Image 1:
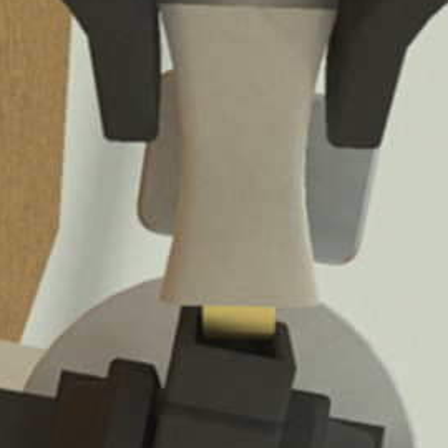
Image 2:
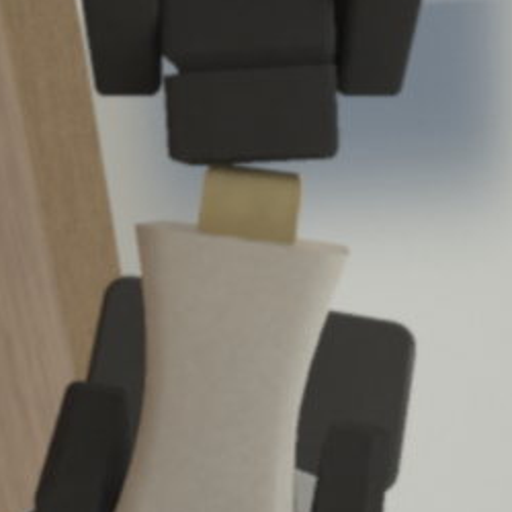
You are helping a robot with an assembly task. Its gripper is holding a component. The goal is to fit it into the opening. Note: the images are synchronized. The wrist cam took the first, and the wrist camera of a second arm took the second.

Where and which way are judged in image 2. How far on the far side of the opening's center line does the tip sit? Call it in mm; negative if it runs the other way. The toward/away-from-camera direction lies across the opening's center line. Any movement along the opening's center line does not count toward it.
-0.7
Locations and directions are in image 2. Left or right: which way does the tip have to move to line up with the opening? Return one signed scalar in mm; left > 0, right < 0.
0.0
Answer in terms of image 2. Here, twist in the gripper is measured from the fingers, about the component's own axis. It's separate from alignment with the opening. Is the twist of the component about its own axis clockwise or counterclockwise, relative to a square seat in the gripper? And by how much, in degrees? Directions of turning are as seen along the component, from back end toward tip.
0°
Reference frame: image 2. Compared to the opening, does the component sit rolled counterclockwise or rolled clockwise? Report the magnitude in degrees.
0°
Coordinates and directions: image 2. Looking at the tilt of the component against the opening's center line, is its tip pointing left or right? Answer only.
right
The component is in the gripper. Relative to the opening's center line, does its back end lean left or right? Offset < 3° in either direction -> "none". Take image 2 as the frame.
left
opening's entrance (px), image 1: (236, 332)
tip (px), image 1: (237, 324)
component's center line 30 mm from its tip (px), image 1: (244, 80)
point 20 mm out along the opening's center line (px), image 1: (271, 178)
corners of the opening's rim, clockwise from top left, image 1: (197, 309), (273, 324), (278, 358), (195, 341)
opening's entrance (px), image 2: (258, 159)
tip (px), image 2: (258, 168)
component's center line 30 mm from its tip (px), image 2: (214, 480)
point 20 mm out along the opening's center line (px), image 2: (268, 370)
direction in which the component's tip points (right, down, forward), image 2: [0.14, -0.98, -0.12]
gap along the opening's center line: 0.9 mm
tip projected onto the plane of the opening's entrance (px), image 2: (257, 159)
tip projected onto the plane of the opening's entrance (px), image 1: (236, 330)
